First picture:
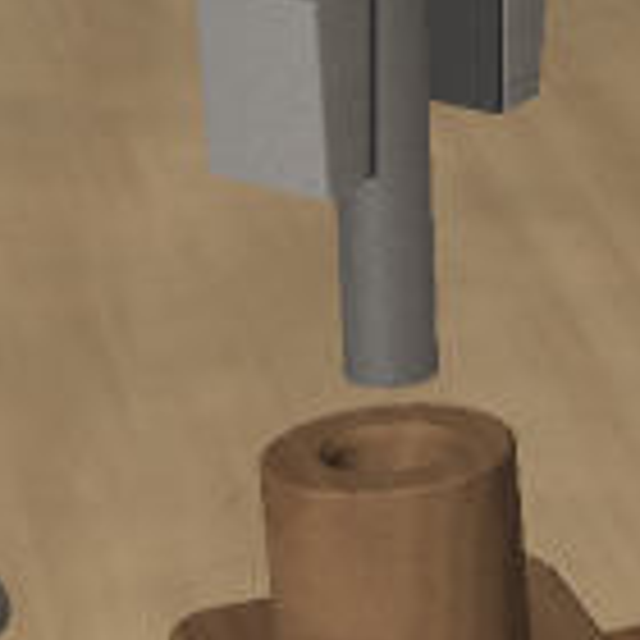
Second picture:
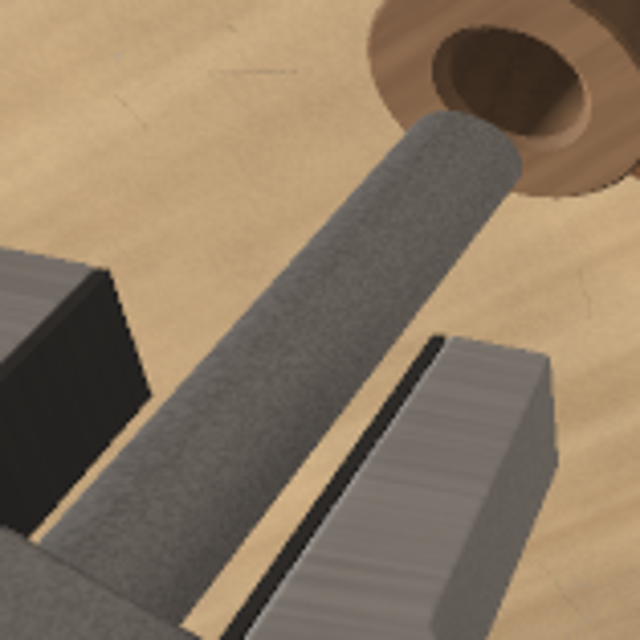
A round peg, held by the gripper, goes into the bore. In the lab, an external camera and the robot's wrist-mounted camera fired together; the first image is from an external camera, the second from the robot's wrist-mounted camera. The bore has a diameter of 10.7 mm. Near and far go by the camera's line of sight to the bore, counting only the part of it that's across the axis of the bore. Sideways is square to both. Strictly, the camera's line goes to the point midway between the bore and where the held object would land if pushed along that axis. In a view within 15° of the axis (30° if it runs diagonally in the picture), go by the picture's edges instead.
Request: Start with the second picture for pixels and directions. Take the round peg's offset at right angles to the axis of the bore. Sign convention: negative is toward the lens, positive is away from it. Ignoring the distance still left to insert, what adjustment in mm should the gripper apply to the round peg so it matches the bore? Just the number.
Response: -1.0
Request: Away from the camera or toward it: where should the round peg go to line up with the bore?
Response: Toward it
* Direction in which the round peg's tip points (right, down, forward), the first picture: [0.00, 0.96, 0.26]
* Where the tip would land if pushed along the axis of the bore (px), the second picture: (512, 101)
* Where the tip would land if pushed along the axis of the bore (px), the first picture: (397, 448)
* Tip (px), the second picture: (466, 153)
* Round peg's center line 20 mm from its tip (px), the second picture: (310, 342)
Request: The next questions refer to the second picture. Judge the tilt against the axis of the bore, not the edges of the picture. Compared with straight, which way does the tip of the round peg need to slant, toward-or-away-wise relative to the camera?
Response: Away from the camera
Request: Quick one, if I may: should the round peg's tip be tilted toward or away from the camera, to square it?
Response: Away
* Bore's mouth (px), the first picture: (387, 446)
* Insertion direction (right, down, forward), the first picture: [0.05, 0.97, 0.24]
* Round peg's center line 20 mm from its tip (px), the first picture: (382, 158)
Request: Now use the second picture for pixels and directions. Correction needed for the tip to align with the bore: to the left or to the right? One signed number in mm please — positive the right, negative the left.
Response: -0.6
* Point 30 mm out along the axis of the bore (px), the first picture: (358, 126)
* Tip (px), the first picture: (391, 371)
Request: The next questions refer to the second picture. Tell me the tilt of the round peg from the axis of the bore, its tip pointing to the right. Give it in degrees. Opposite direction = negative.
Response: -2
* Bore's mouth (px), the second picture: (512, 90)
